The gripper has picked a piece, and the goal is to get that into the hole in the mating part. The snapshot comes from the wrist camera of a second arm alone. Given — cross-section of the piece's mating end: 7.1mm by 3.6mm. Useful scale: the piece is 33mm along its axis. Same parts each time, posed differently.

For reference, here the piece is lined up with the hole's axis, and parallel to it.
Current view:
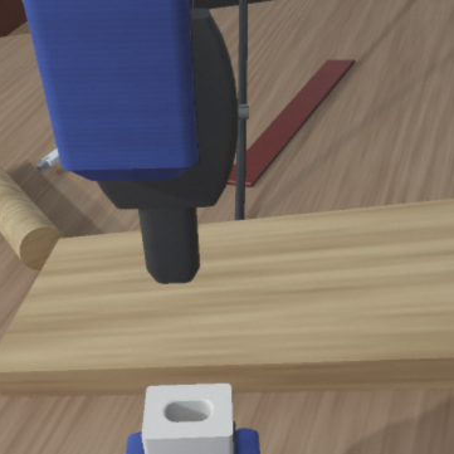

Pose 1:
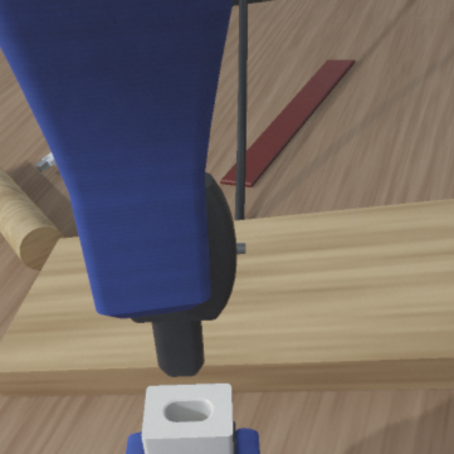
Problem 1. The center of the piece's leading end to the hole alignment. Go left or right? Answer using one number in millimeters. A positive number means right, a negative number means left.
0.3
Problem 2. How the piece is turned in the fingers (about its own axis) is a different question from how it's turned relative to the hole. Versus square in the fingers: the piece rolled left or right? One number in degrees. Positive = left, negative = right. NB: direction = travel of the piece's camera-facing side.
9
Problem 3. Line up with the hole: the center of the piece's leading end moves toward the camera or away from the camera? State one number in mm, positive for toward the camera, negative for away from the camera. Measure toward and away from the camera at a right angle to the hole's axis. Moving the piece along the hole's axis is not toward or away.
-0.2
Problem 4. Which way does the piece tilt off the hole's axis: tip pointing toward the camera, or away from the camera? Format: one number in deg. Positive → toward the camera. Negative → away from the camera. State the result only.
0
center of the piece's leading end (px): (182, 370)
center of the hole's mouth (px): (188, 410)
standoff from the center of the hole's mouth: 9.9 mm

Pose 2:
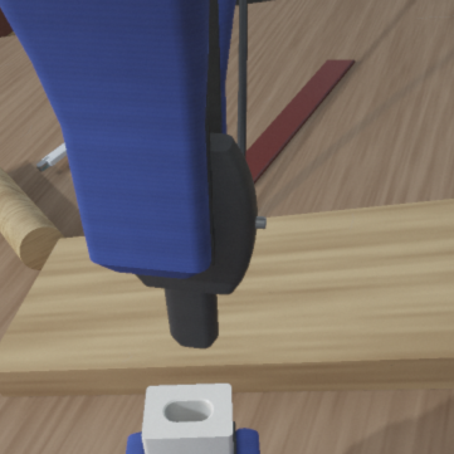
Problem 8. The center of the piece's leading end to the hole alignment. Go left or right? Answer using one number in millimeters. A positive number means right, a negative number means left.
-2.1
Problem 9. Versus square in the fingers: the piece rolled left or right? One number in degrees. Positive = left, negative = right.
0
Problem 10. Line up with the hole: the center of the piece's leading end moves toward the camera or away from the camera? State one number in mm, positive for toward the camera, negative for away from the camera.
-0.6
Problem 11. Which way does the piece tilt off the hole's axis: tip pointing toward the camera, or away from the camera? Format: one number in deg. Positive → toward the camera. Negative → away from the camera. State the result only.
-4
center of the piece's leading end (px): (195, 341)
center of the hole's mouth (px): (188, 410)
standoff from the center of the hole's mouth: 16.3 mm

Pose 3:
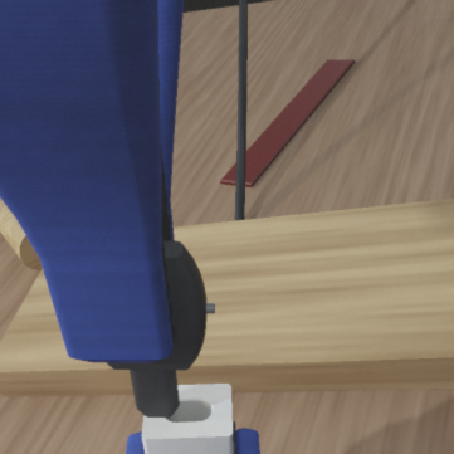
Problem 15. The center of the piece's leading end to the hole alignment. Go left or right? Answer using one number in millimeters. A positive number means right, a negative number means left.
4.8
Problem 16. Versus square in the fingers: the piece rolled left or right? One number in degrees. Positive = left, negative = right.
0
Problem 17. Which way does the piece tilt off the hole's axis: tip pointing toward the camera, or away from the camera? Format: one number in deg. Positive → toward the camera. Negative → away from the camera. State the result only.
0
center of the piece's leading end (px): (158, 411)
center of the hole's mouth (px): (188, 410)
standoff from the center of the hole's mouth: 0.2 mm

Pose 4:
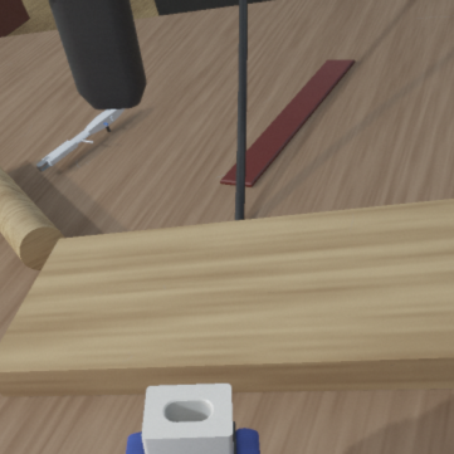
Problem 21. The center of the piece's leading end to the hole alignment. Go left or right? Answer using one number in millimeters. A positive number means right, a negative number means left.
4.1
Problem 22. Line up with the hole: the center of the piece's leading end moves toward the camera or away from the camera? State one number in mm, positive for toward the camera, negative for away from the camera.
-0.8
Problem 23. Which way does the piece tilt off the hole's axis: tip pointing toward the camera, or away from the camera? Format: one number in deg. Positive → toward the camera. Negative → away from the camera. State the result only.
-13
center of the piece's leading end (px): (116, 101)
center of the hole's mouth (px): (188, 410)
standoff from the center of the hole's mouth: 52.5 mm

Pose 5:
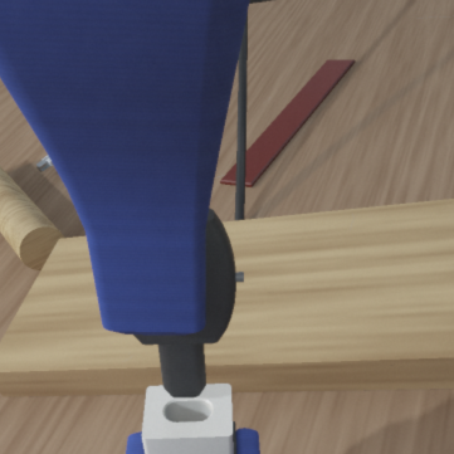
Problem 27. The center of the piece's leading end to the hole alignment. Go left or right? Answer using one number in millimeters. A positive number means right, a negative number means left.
0.1
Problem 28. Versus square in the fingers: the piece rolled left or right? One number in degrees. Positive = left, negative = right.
0
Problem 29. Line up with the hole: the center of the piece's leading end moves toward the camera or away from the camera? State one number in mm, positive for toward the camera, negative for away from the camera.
2.0
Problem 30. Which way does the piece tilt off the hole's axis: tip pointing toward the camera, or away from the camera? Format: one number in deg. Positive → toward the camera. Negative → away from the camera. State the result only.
5
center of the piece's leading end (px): (185, 392)
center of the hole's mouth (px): (188, 410)
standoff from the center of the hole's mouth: 2.2 mm

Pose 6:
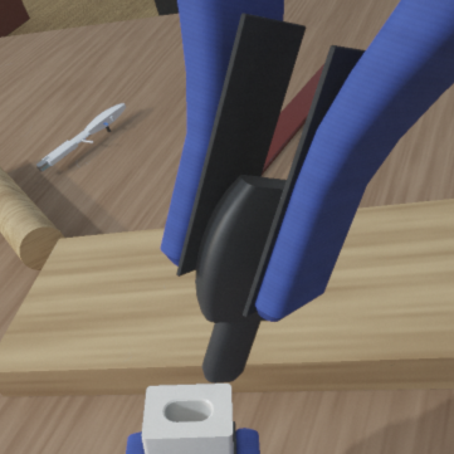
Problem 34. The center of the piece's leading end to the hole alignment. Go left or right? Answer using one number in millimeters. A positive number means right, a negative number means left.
-5.5
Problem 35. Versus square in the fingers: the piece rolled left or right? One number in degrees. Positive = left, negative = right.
29
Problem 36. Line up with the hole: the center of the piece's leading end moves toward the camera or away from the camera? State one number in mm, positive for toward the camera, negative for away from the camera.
0.2
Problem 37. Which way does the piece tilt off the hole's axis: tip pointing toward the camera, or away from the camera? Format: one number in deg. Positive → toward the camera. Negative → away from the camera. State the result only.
9
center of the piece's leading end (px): (220, 377)
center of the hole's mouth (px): (188, 410)
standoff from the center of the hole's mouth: 7.2 mm

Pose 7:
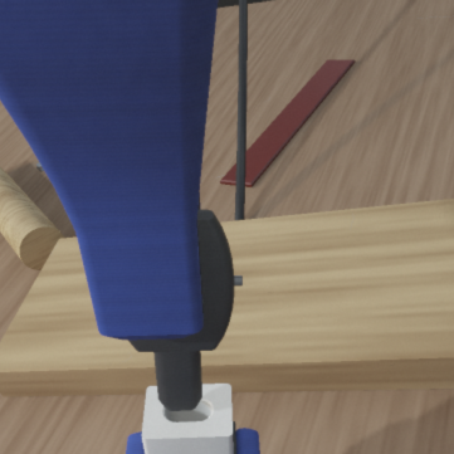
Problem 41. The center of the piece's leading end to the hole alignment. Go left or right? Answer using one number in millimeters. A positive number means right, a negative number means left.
1.1
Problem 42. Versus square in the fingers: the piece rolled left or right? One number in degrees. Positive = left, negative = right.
0
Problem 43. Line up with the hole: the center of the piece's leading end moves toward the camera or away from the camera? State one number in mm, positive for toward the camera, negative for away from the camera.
-0.9
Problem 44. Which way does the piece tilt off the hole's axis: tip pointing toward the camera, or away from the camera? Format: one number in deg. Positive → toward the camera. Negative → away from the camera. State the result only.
10
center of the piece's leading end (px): (180, 405)
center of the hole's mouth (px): (188, 410)
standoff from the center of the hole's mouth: 2.5 mm
